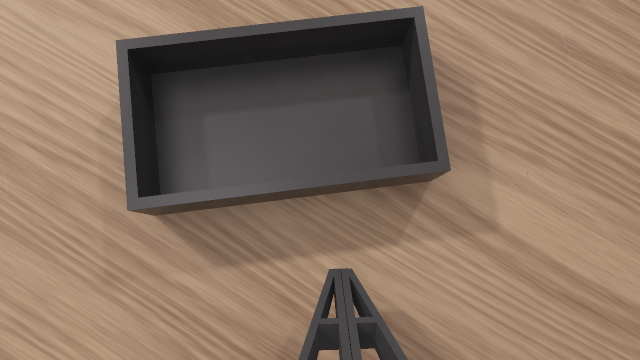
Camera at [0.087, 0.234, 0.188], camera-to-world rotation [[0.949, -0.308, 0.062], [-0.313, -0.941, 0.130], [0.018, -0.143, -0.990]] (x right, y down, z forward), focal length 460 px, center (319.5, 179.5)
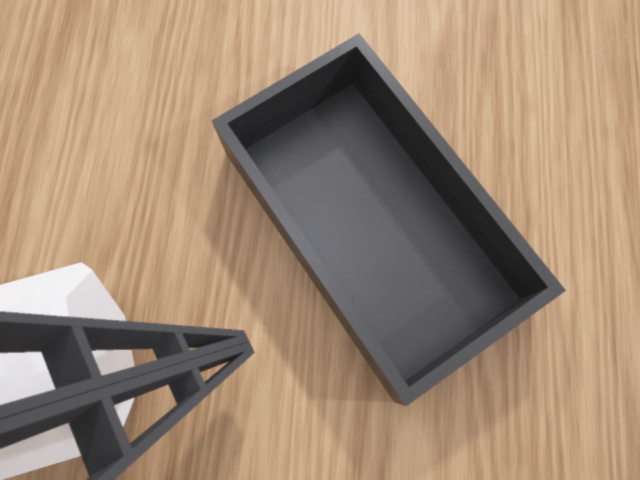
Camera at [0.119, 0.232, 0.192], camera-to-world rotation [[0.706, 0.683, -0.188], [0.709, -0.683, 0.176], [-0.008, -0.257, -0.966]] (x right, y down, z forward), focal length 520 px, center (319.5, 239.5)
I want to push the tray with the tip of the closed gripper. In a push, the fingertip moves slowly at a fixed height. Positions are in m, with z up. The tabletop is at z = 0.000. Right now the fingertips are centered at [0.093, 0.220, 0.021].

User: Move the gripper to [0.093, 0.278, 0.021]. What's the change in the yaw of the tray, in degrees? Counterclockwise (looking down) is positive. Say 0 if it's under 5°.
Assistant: 0

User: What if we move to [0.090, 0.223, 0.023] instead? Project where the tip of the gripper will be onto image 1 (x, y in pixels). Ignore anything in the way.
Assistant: [330, 271]

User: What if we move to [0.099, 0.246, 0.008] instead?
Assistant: [330, 207]

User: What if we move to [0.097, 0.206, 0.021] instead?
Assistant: [362, 313]
